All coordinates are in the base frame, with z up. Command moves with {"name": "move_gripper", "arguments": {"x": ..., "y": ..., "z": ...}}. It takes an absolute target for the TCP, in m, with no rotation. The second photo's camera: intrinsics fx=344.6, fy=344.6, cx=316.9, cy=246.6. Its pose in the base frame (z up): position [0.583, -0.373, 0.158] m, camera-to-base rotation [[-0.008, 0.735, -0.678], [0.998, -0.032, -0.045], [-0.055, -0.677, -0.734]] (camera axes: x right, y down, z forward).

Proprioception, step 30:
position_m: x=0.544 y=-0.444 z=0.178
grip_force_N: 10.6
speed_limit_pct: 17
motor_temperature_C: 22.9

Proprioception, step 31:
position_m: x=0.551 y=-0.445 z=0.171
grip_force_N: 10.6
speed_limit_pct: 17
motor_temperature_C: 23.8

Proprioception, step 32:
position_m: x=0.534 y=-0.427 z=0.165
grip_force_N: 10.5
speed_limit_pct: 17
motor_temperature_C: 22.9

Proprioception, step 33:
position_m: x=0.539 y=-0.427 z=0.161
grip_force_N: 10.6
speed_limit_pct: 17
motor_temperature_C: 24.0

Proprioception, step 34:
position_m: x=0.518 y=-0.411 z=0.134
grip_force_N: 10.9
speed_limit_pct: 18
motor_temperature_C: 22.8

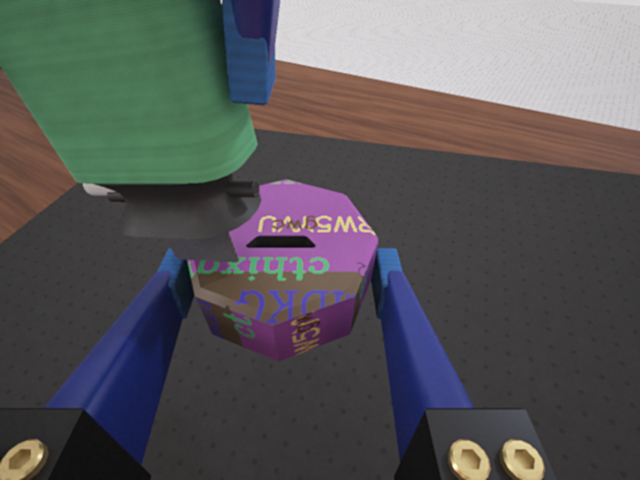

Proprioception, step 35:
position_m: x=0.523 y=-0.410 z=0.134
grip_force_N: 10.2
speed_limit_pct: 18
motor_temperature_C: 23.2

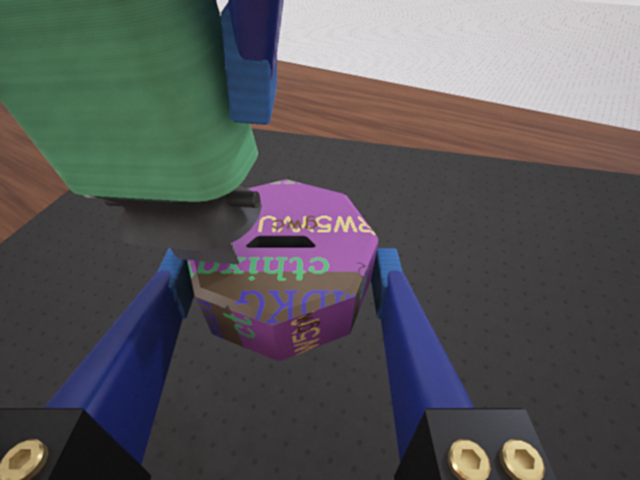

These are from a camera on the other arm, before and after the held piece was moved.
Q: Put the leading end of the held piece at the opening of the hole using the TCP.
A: {"name": "move_gripper", "arguments": {"x": 0.516, "y": -0.392, "z": 0.132}}
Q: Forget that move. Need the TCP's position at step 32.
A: x=0.534 y=-0.427 z=0.165
